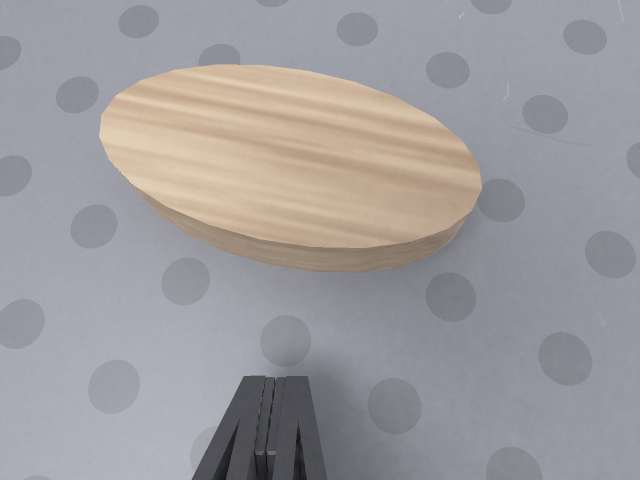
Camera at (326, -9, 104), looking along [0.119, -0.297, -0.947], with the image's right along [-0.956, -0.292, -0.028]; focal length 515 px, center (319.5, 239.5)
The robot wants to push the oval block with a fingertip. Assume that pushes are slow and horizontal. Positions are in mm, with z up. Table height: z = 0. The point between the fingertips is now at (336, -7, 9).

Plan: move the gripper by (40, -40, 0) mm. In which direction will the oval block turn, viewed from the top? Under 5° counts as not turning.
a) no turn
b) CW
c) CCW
b

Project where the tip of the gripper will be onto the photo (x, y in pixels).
(155, 153)
